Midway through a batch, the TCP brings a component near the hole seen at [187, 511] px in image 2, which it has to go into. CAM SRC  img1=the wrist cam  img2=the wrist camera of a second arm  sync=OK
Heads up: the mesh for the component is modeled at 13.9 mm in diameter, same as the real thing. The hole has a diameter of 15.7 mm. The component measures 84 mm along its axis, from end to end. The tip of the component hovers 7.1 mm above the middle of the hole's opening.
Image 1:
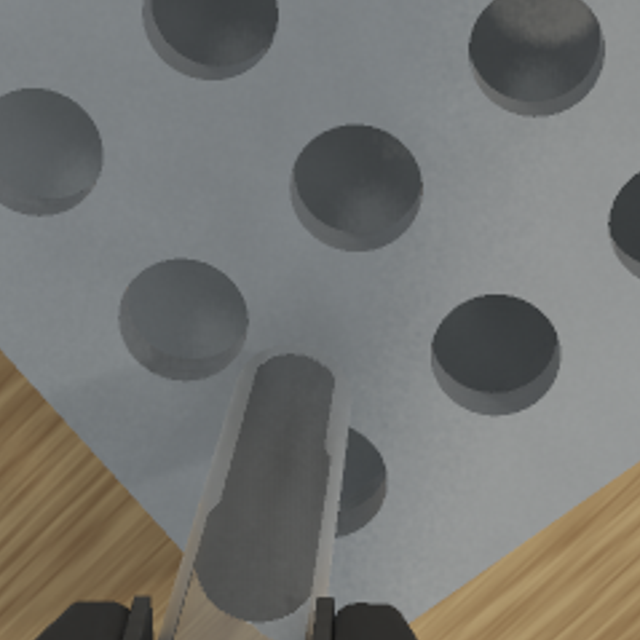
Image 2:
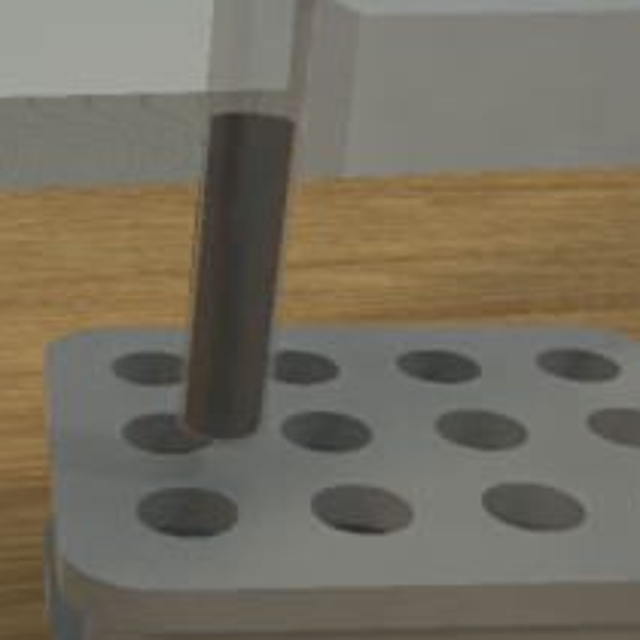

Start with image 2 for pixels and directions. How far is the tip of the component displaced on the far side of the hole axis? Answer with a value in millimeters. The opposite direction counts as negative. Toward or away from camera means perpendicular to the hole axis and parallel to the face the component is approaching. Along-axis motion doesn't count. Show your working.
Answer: Image 2: tip at x=220, y=430, hole at x=187, y=511
Image 1: tip at x=293, y=397, hole at x=323, y=480
Let g be the gap along the axis, d the offset away from image 2's camera, and s the offset to the right in image 2
s ≈ 4.3 mm
In image 2 it looks 12.9 mm out along the axis: 0.87 g + 0.49 d - 0.01 s = 12.9
In image 1 it looks -9.2 mm out along the axis: 0.43 g - 0.72 d - 0.54 s = -9.2
Solving: g = 7.1 mm, d = 13.8 mm
=> +13.8
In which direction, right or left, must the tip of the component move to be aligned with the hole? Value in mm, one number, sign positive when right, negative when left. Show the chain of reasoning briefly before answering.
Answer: Tip at x=220, y=430, hole at x=187, y=511
Gap along the axis ≈ 7.1 mm
Pushed straight in, it lands at x=218, y=471
Its miss has a component of 27.6 px right
Scale that way ≈ 6.48 px/mm
Offset = 27.6 / 6.48 = 4.3 mm
=> -4.3
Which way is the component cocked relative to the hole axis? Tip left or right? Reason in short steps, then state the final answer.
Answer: Tip at x=220, y=430
50 mm back along its center line: x=255, y=97
If it were straight, that would be at x=244, y=101
The difference has a component of 11.2 px right
At about 7.28 px/mm, that's 11.2 / 7.28 = 1.5 mm
Its tail end leans asin(1.5 / 50) = 2° that way, so its tip points left
=> left
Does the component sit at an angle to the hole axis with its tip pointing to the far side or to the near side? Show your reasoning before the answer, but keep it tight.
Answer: If it were straight, the component would be seen about 64° from end-on
It's seen about 67° from end-on
Its tail end leans 67 - 64 = 3° to the far side, so its tip points to the near side
=> near side
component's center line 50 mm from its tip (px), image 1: x=254, y=578
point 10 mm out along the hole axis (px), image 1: x=319, y=517
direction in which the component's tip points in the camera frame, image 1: [0.03, -0.21, 0.98]
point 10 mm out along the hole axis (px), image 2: x=191, y=452
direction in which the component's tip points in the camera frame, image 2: [-0.06, 0.87, 0.48]
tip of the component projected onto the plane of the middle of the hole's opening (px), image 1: x=297, y=373
